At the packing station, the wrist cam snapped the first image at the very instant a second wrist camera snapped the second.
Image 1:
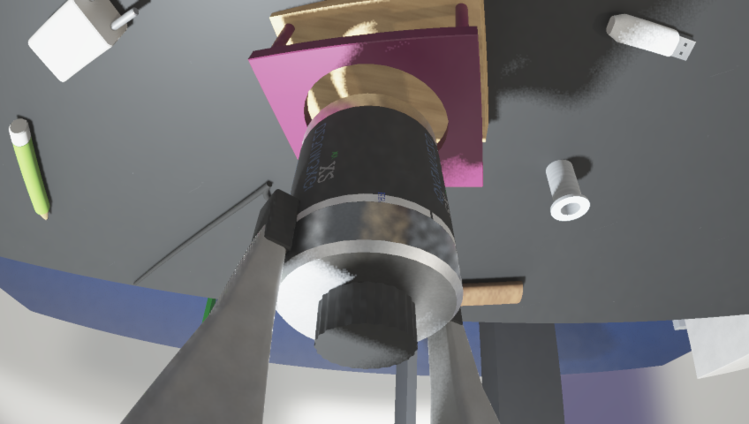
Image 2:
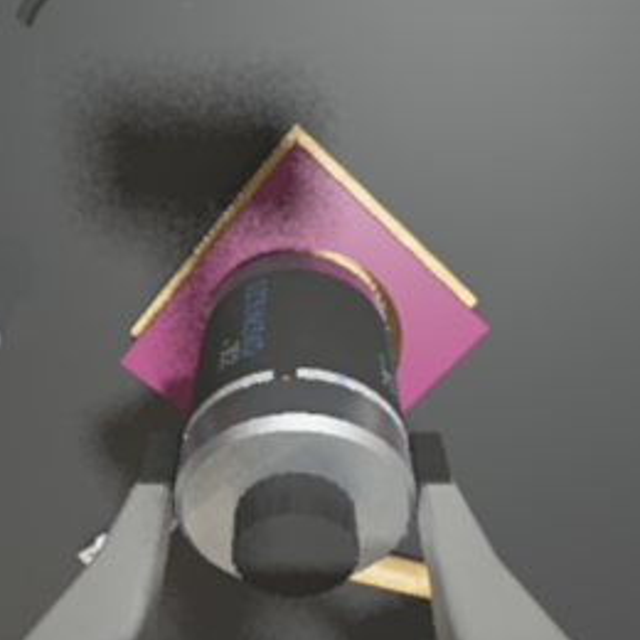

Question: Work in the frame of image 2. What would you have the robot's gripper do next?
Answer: Tilt the held bottle's tail end 14.3° to the near side, pivoting on its leading end. Move the held bottle 3.5 mm right and 6.6 mm to the far side. Then guide it straight in.
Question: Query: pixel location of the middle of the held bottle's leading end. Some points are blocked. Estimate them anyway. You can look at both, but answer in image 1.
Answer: [369, 150]
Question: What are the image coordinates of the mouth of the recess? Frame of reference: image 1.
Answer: [374, 123]
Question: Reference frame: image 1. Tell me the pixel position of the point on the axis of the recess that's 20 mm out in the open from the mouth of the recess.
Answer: [366, 160]
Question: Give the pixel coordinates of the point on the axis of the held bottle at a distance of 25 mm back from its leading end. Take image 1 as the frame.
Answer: [368, 191]
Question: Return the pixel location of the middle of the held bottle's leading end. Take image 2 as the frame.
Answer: [295, 334]
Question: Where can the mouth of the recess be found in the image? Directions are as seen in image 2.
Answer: [307, 347]
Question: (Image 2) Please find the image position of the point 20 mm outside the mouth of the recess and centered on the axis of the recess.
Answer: [308, 370]
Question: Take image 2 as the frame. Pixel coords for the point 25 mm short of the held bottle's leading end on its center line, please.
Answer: [295, 384]
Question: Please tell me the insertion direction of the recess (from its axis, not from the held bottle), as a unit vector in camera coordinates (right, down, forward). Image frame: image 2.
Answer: [0.00, -0.47, 0.88]
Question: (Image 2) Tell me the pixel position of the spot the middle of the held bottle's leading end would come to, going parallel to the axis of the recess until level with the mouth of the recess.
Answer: [295, 326]
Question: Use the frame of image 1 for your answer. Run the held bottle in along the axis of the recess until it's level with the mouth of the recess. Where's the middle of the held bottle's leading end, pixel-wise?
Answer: [372, 136]
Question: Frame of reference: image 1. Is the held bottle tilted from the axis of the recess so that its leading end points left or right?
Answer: left
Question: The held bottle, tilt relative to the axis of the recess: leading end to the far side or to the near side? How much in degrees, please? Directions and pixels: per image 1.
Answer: 12.8° to the far side
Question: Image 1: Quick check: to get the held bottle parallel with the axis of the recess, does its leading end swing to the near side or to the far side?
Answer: near side
